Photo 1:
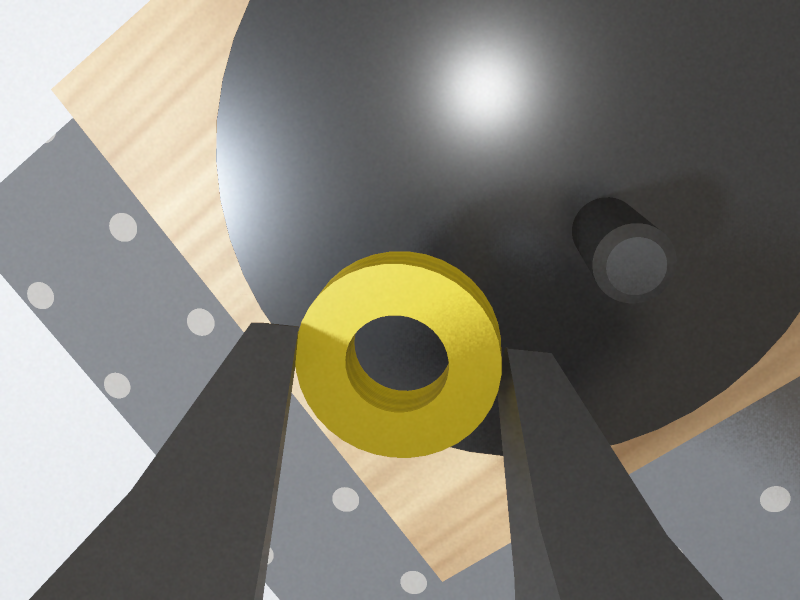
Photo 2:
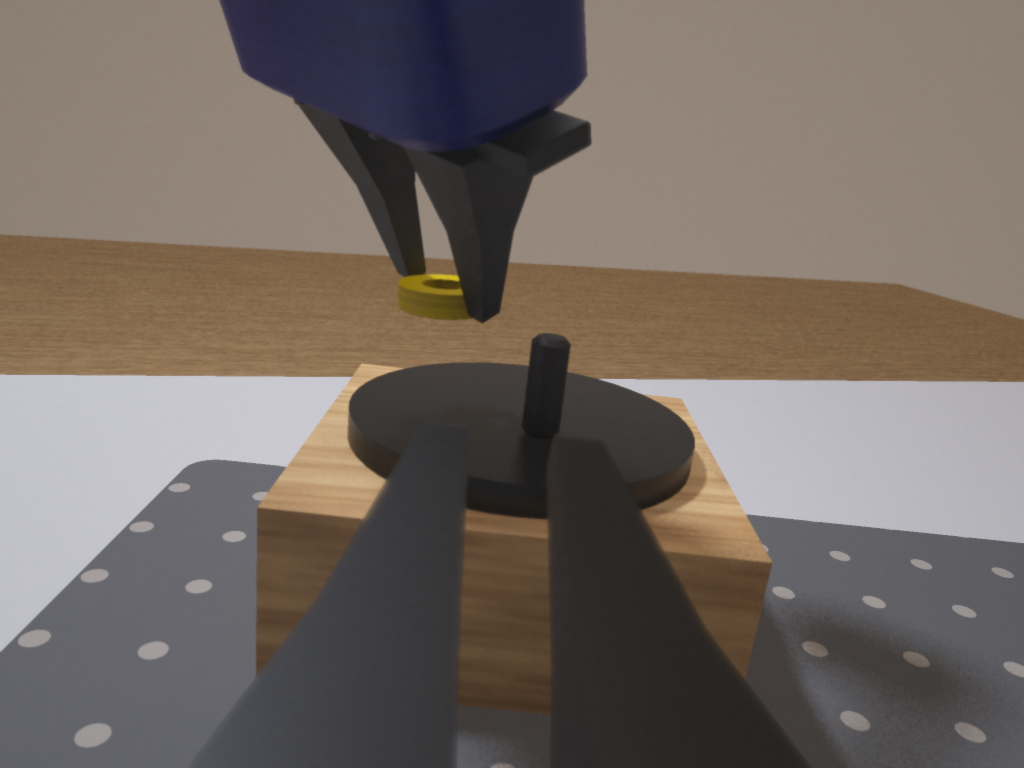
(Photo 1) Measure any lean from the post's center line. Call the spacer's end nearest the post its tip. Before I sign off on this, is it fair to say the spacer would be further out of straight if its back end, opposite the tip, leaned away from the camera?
Yes
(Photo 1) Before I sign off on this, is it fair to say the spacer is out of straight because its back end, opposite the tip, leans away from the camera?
Yes
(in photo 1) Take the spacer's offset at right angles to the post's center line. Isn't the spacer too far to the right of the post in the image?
No
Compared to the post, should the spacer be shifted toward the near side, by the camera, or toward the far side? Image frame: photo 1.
Toward the near side, 6.0 mm.
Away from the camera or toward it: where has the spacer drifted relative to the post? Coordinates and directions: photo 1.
Away from it
